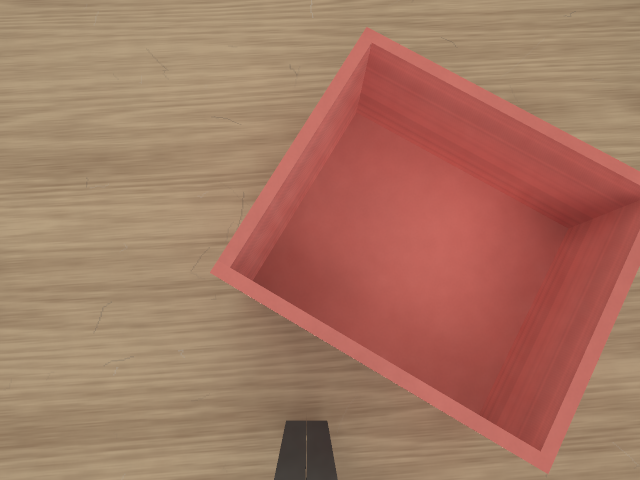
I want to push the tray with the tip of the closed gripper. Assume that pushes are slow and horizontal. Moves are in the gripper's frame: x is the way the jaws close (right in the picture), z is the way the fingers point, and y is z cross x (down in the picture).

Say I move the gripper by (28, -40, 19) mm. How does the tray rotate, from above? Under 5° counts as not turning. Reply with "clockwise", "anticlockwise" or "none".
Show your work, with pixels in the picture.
The push goes from (306, 432) to (384, 306).
In the picture, it goes mostly up.
The center of mass is at (422, 248). Projected to the push's height, it's at (414, 255).
The push's line passes through the center of mass.
Pushing up, through the center of mass, slides it with almost no turn.
Answer: none

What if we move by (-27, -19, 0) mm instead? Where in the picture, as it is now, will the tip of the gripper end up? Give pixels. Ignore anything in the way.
(227, 383)

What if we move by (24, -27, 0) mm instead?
(380, 361)

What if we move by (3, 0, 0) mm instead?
(316, 433)
